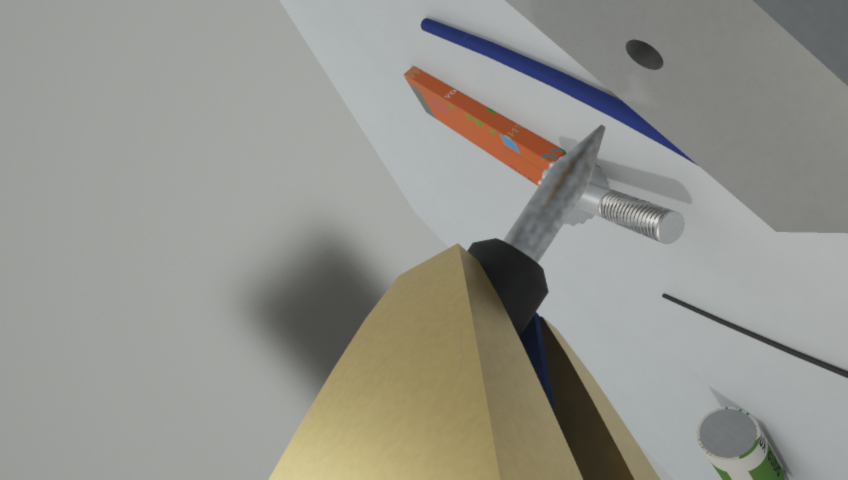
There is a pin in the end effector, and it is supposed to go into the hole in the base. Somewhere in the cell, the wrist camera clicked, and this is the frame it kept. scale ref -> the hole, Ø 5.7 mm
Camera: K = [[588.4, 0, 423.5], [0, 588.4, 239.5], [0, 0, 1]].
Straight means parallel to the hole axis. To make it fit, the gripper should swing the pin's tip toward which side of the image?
Right

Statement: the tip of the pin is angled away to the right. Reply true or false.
false

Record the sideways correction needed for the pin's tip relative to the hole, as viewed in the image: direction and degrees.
Right, 4°

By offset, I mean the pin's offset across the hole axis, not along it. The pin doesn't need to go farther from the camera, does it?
Yes, it does.

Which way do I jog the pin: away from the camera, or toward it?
away

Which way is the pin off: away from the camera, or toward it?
toward

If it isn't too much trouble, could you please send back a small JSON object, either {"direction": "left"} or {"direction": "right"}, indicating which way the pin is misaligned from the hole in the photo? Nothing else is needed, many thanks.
{"direction": "right"}

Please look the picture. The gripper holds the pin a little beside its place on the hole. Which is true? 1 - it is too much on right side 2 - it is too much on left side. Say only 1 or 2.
1

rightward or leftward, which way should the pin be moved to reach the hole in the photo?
leftward
